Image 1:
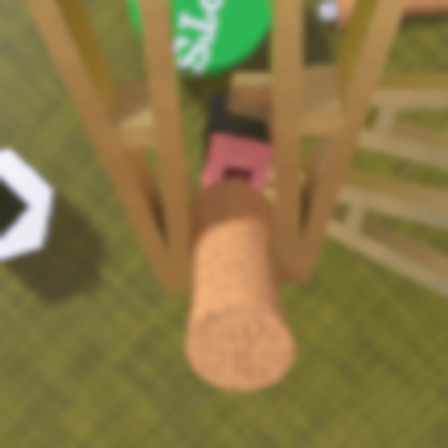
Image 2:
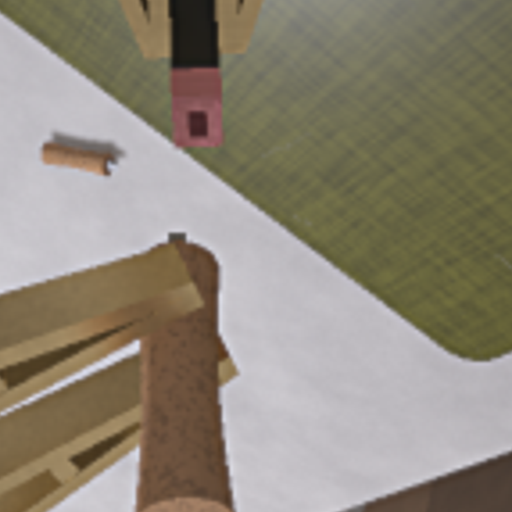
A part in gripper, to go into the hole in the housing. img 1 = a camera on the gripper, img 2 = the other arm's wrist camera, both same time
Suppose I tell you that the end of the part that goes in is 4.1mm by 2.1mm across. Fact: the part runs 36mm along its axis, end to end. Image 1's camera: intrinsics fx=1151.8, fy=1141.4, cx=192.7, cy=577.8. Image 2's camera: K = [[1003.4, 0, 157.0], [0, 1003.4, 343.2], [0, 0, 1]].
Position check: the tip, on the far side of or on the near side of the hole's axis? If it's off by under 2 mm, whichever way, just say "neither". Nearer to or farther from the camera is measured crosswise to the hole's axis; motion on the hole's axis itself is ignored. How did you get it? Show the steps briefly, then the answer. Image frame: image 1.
Image 1: tip at [231, 203], hole at [237, 175]
Image 2: tip at [175, 244], hole at [197, 124]
Let g be the gap along the axis, d the offset away from image 1's camera, and s the offset to the right in image 1
s ≈ -1.1 mm
In image 1 it looks 3.3 mm out along the axis: 0.37 g + 0.93 d + 0.01 s = 3.3
In image 2 it looks 13.6 mm out along the axis: 0.66 g - 0.21 d - 0.72 s = 13.6
Solving: g = 18.2 mm, d = -3.7 mm
So: near side

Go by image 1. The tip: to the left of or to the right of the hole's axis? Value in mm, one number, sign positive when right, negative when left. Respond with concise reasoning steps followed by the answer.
Tip at [231, 203], hole at [237, 175]
Gap along the axis ≈ 18.1 mm
Pushed straight in, it lands at [228, 150]
Its miss has a component of 8.1 px left
Scale that way ≈ 7.15 px/mm
Offset = 8.1 / 7.15 = 1.1 mm
So: -1.1
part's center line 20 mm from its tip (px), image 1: [235, 276]
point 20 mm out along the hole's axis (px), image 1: [241, 235]
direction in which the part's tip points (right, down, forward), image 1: [0.00, -0.66, 0.75]
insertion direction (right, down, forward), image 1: [0.00, -0.66, 0.75]
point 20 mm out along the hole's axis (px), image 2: [202, 242]
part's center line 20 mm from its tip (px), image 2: [180, 385]
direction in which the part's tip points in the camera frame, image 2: [-0.01, -0.80, 0.60]
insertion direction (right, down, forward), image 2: [0.00, -0.81, 0.59]
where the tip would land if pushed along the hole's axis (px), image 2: [173, 138]

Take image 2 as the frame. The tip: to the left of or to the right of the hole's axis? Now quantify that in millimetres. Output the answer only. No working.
3.1 mm left

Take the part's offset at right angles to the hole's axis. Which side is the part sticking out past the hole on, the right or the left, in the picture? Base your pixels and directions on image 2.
left

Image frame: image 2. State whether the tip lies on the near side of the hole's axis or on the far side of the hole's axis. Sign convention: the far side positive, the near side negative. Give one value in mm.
2.2

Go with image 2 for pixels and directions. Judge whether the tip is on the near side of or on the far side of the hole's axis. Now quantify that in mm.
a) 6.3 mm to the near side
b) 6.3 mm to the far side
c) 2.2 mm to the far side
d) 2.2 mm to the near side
c
